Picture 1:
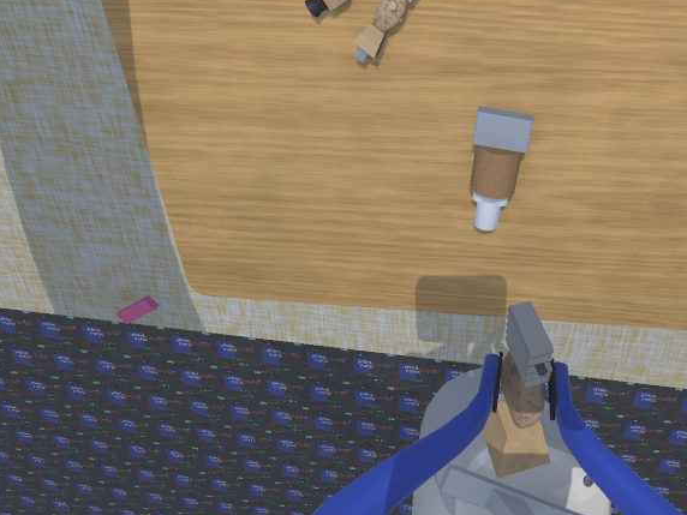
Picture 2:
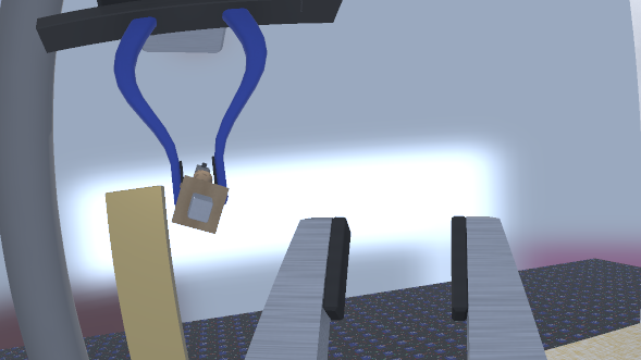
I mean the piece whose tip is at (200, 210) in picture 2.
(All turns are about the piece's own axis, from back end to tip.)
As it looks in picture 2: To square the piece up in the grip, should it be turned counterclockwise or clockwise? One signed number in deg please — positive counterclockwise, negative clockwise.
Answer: 24.4

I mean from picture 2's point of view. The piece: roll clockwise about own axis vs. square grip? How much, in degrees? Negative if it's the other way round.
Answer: 24.4

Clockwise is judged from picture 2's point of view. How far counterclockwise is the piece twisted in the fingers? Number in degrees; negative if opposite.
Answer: -24.4

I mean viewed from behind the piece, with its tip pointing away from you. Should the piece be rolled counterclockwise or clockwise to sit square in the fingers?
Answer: Clockwise
